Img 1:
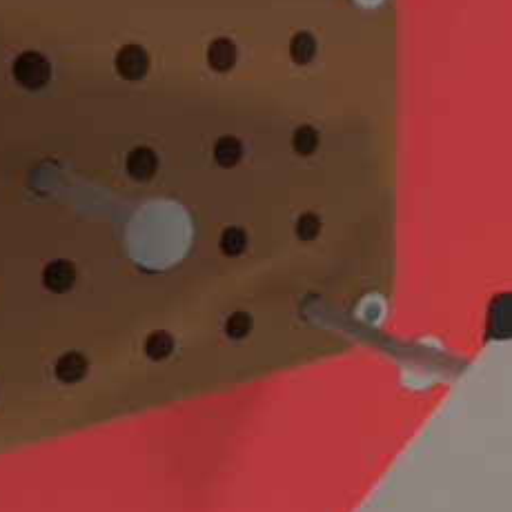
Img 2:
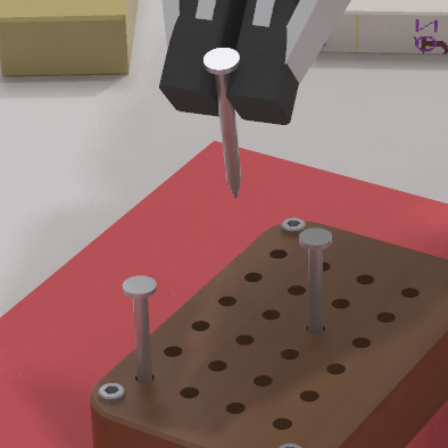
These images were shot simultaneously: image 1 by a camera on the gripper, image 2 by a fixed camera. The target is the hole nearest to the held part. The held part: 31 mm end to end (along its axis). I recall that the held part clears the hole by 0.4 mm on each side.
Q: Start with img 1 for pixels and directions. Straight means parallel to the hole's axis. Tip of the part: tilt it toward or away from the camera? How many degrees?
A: Away, 7°
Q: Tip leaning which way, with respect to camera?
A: Toward the camera.
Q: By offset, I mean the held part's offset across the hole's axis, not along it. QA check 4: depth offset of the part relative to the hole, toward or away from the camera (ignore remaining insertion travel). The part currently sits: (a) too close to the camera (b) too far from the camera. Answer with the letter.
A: b
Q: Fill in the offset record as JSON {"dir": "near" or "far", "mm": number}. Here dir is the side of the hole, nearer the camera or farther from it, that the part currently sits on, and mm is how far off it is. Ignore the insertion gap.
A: {"dir": "far", "mm": 2.1}
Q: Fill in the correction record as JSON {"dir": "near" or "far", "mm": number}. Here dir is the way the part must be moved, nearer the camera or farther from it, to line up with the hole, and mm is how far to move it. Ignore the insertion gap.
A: {"dir": "near", "mm": 2.1}
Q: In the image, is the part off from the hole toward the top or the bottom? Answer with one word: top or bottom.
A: top
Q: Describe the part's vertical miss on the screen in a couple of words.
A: Too far up
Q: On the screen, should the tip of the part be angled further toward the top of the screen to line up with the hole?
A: Yes
